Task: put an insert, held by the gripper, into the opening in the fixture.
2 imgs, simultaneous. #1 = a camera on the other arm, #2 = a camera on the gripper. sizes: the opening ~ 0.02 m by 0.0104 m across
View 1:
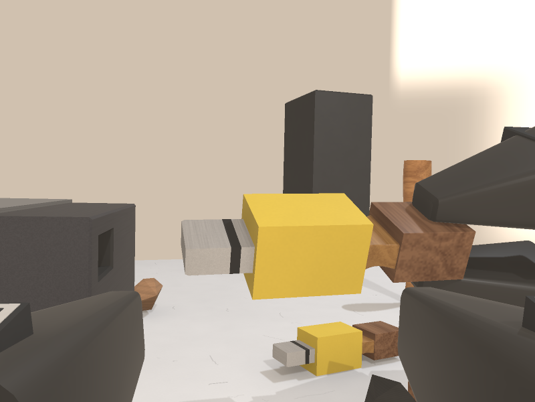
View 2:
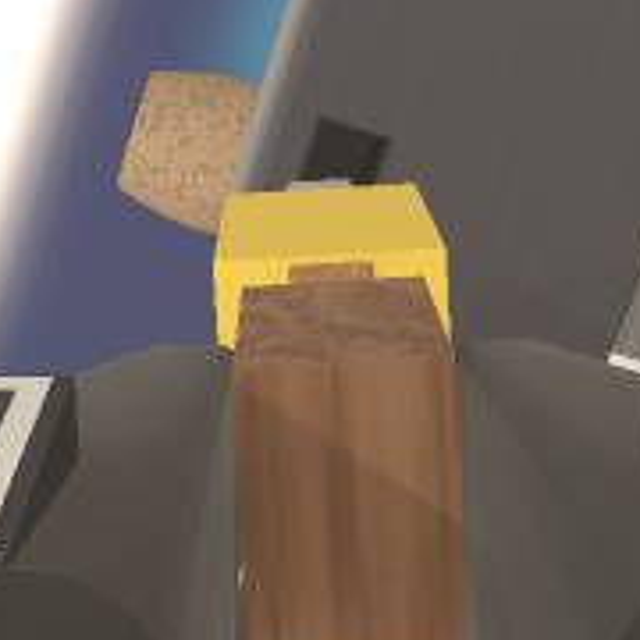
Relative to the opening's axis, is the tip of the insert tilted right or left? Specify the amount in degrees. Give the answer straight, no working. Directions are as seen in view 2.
1 deg left
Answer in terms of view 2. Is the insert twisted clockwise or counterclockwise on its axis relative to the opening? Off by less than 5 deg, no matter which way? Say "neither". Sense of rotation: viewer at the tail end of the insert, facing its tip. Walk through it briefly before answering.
Across its tip, its midline runs from [293, 246] to [350, 243]
Matched to the opening, that would run from [294, 236] to [349, 253]
So it's rolled about 21° counterclockwise
Answer: counterclockwise
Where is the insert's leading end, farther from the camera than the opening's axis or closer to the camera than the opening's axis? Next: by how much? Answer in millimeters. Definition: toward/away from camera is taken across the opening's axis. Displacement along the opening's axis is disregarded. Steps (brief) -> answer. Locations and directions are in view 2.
View 2: tip at [322, 244], opening at [335, 194]
View 1: tip at [183, 246], opening at [106, 253]
Let g be the gap along the axis, d the offset away from view 2's camera, and s the offset to the right in view 2
s ≈ -2.2 mm
In view 2 it looks 6.4 mm out along the axis: 0.31 g + 0.95 d + 0.02 s = 6.4
In view 1 it looks 20.0 mm out along the axis: 0.98 g - 0.16 d + 0.09 s = 20.0
Solving: g = 20.6 mm, d = 0.1 mm
Answer: 0.1 mm farther
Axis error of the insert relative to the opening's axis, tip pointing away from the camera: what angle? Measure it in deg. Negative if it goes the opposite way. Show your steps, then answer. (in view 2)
Tip at [322, 244]
50 mm back along its center line: [335, 368]
If it were straight, that would be at [329, 423]
The difference has a component of 52.9 px closer to the camera
At about 9.58 px/mm, that's 52.9 / 9.58 = 5.5 mm
Its tail end leans asin(5.5 / 50) = 6° that way, so its tip points farther from the camera
Answer: 6
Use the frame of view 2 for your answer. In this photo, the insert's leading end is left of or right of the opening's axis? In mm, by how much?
2.2 mm left
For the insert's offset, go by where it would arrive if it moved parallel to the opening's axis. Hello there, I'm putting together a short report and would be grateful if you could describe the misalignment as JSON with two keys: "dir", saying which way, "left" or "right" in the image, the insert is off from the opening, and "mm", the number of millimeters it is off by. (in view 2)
{"dir": "left", "mm": 2.2}
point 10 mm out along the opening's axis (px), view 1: [144, 253]
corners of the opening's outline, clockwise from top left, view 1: [99, 238], [113, 230], [112, 266], [98, 279]
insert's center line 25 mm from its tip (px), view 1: [271, 243]
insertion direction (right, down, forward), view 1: [-0.99, -0.02, -0.13]
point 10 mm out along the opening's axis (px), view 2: [336, 216]
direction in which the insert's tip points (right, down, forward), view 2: [-0.03, -0.13, 0.99]
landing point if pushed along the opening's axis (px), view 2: [320, 196]
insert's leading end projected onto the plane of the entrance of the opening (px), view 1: [105, 246]
